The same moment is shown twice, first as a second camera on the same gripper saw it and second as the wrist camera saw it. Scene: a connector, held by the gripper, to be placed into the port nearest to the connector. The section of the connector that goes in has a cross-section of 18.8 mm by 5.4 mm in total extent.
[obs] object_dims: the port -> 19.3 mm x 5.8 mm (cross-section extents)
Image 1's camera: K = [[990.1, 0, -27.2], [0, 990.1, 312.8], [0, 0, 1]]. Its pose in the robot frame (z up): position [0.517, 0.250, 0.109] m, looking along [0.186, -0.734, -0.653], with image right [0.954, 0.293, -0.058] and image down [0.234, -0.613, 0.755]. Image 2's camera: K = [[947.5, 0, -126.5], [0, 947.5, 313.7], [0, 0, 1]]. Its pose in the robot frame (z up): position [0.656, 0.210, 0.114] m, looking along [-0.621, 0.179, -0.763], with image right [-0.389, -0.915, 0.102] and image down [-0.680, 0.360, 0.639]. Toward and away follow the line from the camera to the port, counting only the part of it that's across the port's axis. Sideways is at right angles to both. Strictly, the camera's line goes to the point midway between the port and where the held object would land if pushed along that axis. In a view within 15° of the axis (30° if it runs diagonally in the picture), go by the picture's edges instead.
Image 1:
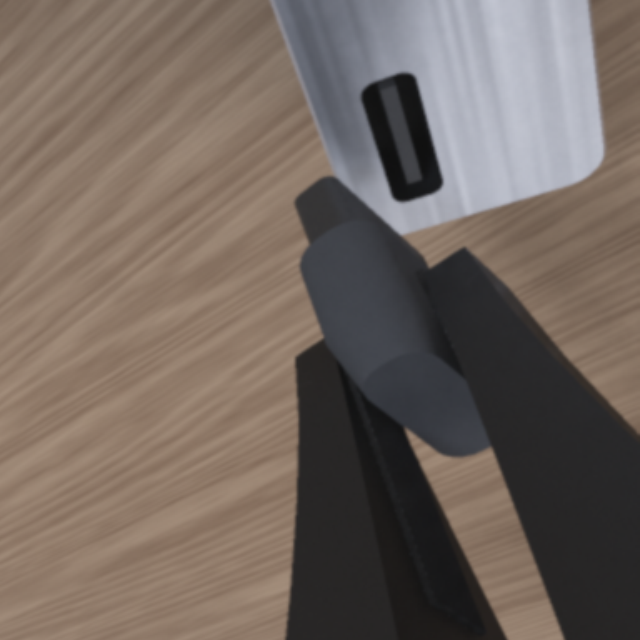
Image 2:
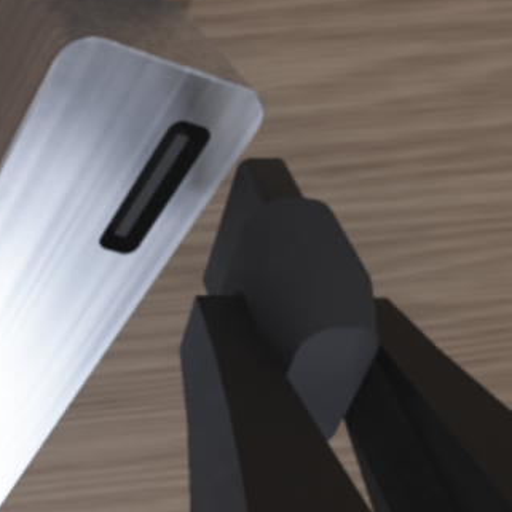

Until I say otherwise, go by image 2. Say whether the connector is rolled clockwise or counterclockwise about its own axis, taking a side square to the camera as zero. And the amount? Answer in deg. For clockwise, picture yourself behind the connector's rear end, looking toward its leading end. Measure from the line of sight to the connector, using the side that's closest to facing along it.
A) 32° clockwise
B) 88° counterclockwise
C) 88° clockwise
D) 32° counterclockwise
A

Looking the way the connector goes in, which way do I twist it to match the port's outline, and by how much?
Clockwise, 21°

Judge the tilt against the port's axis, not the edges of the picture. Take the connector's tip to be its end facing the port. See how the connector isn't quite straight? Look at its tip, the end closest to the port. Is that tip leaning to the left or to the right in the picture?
Right

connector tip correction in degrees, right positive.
-7

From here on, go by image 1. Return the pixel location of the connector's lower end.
(359,230)

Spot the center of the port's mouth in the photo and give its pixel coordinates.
(403,141)

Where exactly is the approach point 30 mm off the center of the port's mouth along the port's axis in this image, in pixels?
(476,346)

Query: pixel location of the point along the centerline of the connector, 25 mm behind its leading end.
(432,393)

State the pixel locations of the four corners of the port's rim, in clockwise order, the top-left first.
(357,88), (413,67), (445,190), (394,205)

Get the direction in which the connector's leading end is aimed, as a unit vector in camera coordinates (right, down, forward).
[0.02, -0.67, 0.74]

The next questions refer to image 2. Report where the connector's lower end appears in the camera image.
(241,225)

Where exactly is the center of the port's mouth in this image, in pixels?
(152,190)

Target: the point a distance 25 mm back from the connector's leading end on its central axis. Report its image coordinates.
(311,380)

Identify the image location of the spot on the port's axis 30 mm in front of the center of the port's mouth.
(251,354)

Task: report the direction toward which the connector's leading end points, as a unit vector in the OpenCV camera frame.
[0.02, -0.67, 0.74]

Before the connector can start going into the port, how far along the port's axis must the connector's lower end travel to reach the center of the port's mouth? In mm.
9 mm

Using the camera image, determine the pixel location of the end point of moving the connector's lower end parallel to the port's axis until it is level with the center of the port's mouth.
(213,185)

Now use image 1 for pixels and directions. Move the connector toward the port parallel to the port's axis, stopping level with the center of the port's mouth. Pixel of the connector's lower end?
(345,180)
